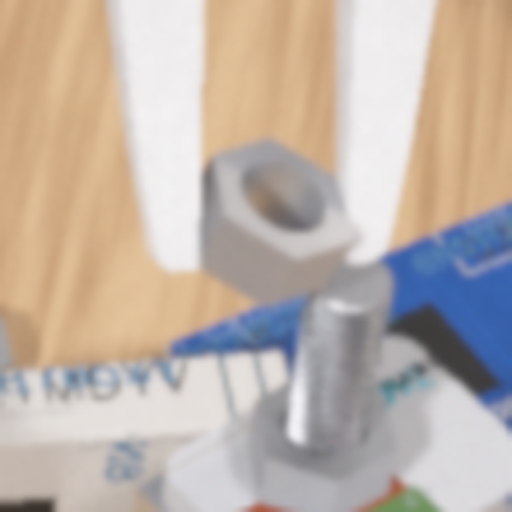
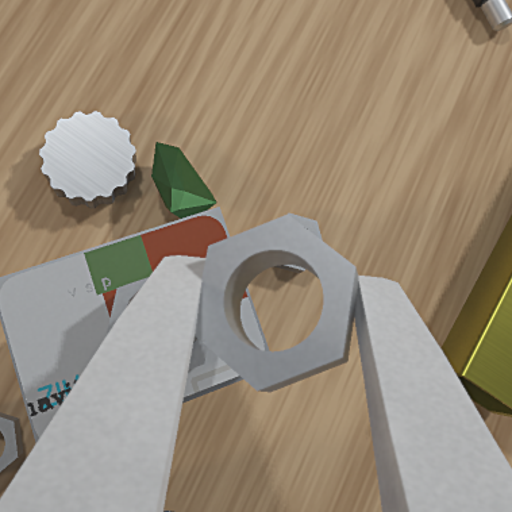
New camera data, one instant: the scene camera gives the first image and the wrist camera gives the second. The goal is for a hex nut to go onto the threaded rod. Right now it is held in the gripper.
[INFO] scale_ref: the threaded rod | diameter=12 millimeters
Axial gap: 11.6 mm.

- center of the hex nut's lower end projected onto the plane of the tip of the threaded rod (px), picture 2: (271, 313)
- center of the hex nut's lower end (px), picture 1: (251, 248)
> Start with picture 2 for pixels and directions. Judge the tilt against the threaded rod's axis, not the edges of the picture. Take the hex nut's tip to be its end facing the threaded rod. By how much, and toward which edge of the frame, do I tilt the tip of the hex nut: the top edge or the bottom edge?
4° toward the top edge
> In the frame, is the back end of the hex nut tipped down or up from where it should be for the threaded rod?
up
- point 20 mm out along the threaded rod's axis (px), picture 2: (165, 314)
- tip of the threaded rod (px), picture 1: (352, 278)
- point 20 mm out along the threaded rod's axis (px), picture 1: (370, 176)
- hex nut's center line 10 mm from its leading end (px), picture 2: (273, 299)
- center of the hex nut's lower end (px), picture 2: (285, 309)
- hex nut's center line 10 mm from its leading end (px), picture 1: (283, 198)
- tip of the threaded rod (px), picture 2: (163, 320)
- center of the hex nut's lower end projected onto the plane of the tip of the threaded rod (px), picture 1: (242, 306)
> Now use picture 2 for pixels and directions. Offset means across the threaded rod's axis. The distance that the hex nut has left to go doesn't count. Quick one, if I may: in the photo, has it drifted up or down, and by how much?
Up, 1.1 mm
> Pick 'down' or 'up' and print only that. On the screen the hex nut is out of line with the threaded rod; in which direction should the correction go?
down
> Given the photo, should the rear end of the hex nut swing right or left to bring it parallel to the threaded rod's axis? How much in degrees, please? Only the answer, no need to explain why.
19° right
